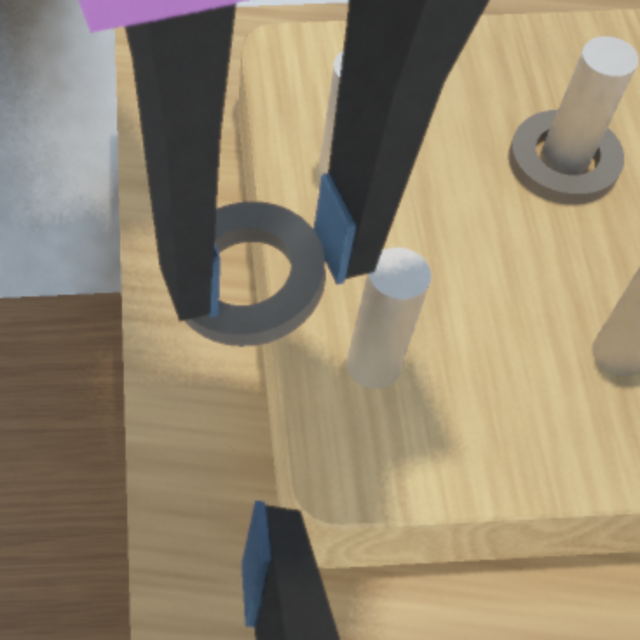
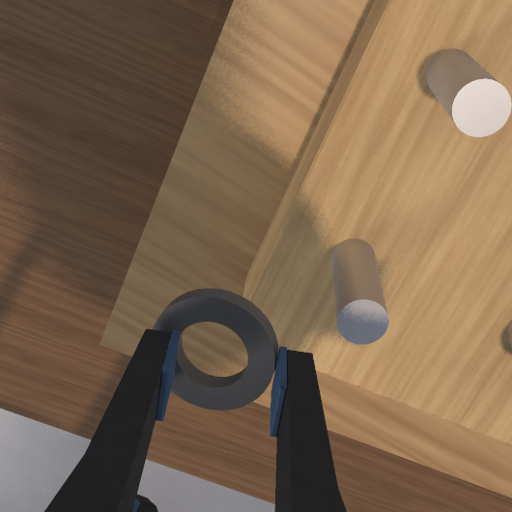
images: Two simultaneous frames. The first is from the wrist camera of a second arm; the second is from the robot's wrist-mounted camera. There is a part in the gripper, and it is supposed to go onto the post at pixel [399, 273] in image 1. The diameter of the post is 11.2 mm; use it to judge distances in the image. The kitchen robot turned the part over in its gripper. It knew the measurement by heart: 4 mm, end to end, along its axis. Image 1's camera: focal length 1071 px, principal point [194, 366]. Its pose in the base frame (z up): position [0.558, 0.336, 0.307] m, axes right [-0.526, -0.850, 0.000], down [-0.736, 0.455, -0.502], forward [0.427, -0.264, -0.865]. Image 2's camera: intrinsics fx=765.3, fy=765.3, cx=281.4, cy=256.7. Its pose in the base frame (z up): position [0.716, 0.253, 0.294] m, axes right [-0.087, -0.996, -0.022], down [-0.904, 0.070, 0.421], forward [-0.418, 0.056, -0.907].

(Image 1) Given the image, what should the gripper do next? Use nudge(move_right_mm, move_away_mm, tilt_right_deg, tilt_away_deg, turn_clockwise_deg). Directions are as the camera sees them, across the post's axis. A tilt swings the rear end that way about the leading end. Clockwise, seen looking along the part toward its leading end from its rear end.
nudge(25.1, 17.0, 9, 4, 0)
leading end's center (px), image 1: [248, 279]
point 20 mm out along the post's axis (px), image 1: [420, 202]
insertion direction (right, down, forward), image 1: [0.00, 0.50, 0.87]
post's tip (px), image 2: [362, 322]
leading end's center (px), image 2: [217, 345]
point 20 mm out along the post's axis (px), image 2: [370, 374]
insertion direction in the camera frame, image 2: [0.02, -0.42, 0.91]
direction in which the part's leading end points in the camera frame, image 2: [0.19, -0.38, 0.91]
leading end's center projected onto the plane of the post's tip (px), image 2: [223, 310]
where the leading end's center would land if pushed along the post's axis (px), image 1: [244, 326]

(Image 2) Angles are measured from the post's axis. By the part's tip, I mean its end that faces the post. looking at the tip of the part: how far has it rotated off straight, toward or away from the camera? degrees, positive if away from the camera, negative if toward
+2°

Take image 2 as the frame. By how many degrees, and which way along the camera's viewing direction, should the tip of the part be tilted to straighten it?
2° toward the camera
